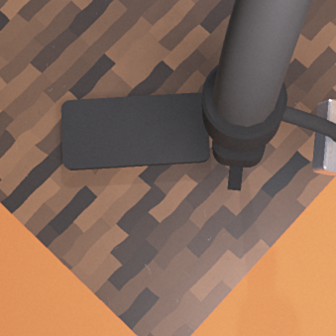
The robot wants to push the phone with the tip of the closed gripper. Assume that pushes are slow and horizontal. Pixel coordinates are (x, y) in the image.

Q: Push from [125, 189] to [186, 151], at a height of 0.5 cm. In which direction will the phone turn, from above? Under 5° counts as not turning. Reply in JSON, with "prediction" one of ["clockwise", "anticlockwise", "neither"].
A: {"prediction": "anticlockwise"}
